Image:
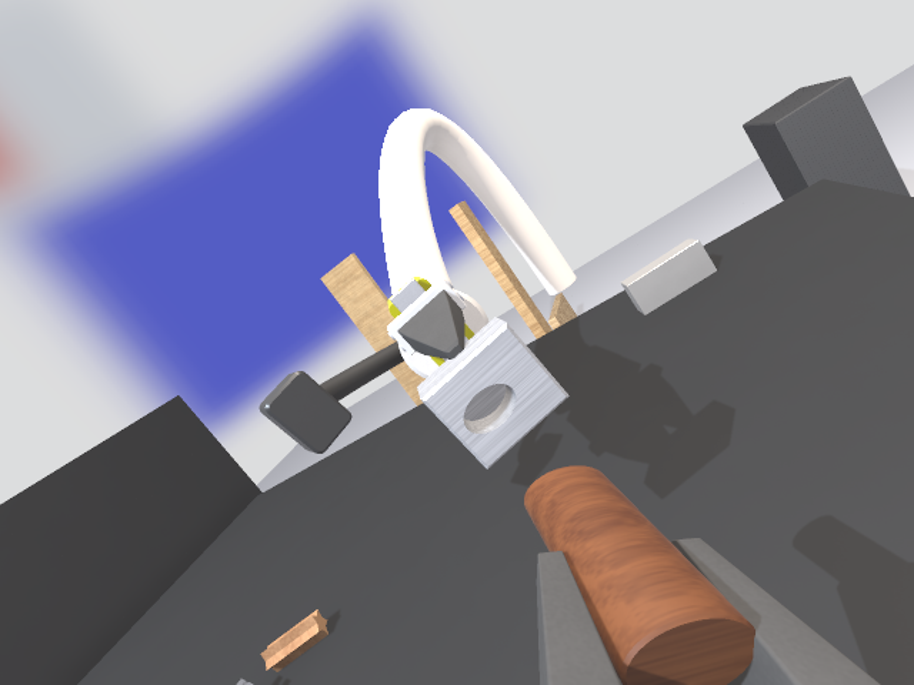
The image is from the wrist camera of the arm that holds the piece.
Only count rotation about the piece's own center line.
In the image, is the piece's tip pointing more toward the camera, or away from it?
Away
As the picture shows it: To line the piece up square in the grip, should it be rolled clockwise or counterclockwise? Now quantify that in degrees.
Clockwise, 6 deg
